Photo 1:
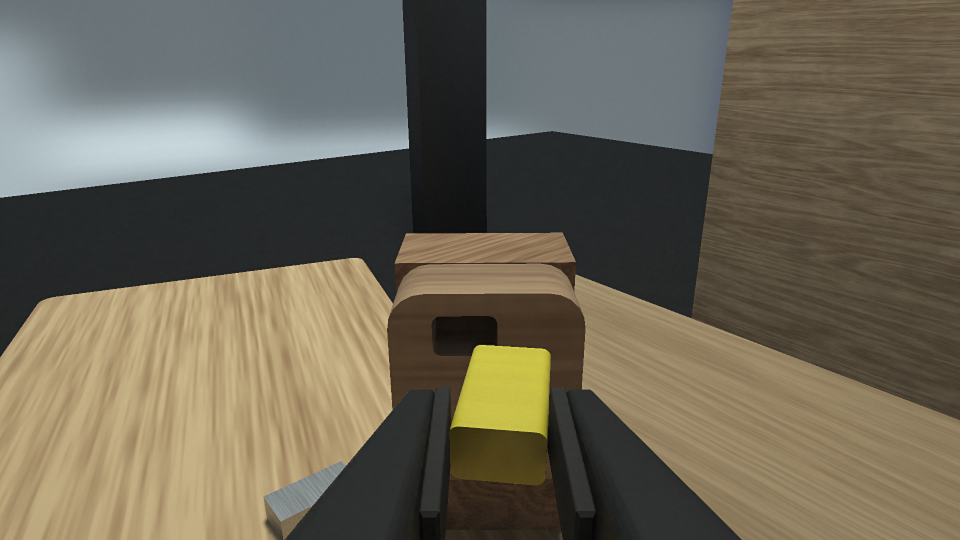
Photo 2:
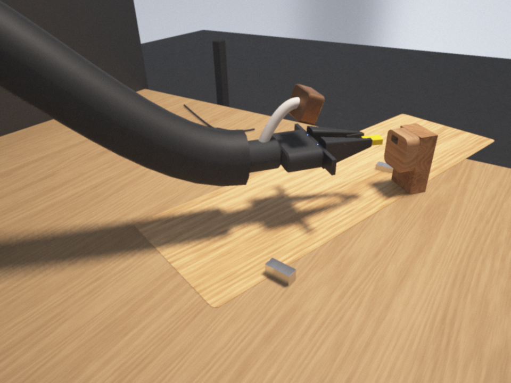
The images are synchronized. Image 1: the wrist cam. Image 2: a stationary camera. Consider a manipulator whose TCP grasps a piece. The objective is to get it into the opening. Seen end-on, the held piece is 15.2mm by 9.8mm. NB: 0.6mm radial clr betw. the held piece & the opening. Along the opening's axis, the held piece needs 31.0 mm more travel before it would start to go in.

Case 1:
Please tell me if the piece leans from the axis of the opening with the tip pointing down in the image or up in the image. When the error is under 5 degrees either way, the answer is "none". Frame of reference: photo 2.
none
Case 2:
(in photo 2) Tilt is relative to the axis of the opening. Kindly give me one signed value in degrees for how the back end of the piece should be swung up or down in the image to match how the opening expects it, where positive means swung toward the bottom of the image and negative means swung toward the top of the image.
+4°
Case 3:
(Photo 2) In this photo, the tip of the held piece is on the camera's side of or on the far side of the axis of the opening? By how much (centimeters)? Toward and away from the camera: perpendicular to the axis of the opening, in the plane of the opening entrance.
1.28 cm to the camera's side
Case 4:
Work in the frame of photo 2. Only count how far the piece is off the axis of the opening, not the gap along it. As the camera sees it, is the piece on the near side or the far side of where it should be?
the near side
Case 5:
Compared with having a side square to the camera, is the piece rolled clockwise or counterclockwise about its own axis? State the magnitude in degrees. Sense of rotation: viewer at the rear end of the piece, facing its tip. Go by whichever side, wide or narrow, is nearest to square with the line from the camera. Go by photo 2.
Hard to tell from this view: somewhere between 33 degrees clockwise and 6 degrees counterclockwise. A closer look or another angle would help.
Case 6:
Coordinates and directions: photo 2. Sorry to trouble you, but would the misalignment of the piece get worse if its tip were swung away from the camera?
No
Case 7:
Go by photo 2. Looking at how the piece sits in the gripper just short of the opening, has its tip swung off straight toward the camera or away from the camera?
Its tip has swung 7° toward the camera.
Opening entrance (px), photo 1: (464, 336)
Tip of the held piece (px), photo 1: (511, 369)
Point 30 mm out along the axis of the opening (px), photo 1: (461, 403)
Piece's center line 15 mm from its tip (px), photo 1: (504, 412)
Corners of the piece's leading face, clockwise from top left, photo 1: (473, 344), (551, 349), (549, 393), (473, 388)
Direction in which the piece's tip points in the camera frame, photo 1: [0.13, -0.34, 0.93]
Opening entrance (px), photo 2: (394, 139)
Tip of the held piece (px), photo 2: (380, 139)
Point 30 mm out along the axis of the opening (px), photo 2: (376, 142)
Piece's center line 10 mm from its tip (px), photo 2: (373, 140)
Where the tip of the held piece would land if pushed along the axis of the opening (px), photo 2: (399, 136)
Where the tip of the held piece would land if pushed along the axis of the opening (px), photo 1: (504, 304)
